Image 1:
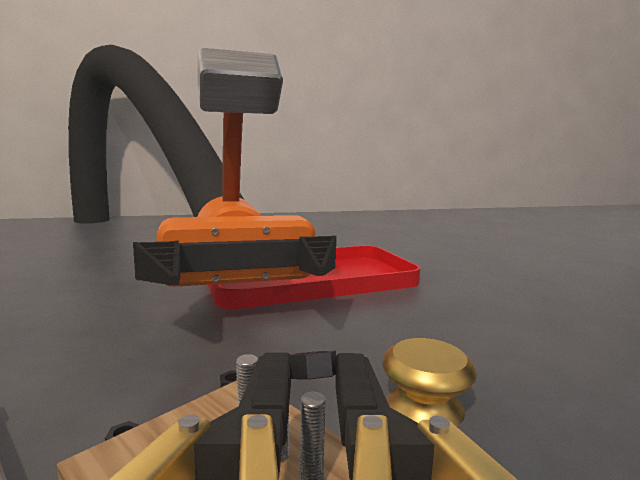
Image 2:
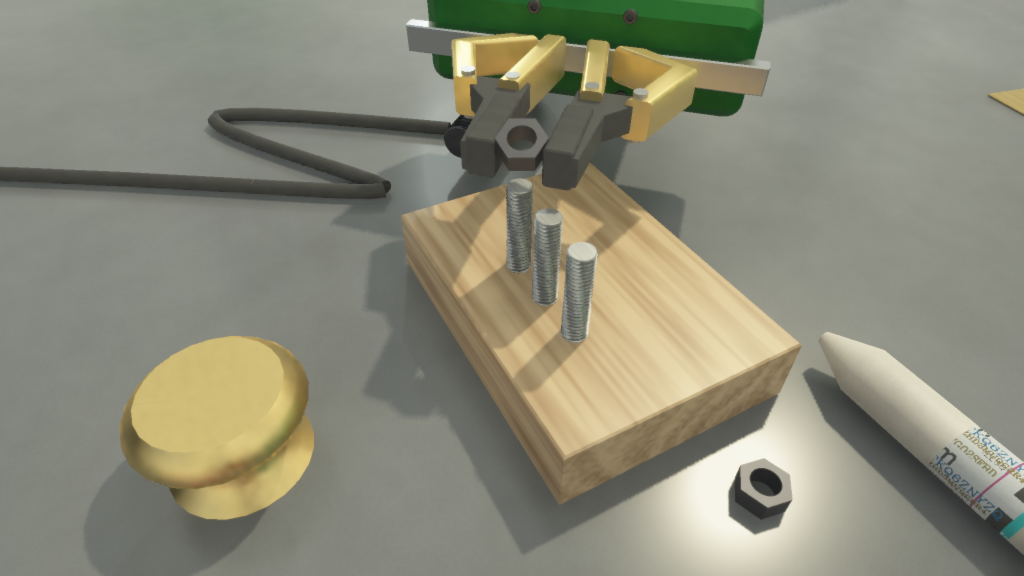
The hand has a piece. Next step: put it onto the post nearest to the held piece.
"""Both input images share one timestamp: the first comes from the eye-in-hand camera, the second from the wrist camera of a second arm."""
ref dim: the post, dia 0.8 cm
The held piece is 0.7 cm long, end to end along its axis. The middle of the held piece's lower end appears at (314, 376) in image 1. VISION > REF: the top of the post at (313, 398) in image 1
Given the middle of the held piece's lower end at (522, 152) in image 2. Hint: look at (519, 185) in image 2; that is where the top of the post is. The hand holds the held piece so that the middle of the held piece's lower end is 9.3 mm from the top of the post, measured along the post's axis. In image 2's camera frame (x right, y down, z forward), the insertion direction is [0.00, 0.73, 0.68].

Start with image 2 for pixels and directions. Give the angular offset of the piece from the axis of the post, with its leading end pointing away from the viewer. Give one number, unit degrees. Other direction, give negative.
25.2
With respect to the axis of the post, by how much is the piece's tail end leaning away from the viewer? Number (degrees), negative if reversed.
-25.2
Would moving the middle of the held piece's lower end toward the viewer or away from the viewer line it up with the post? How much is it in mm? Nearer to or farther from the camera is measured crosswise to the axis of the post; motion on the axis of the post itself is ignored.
toward, 2.9 mm
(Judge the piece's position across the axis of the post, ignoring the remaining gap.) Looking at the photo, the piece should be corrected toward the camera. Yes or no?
Yes
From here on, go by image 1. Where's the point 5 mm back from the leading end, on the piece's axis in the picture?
(313, 359)
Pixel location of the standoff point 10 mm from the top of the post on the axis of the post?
(313, 369)
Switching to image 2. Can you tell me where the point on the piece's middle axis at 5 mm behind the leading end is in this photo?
(521, 141)
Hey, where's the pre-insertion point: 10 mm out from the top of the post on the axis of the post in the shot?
(519, 155)
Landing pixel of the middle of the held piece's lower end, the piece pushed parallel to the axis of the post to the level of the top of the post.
(521, 179)
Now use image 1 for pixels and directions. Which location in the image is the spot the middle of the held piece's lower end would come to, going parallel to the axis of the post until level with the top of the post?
(313, 404)
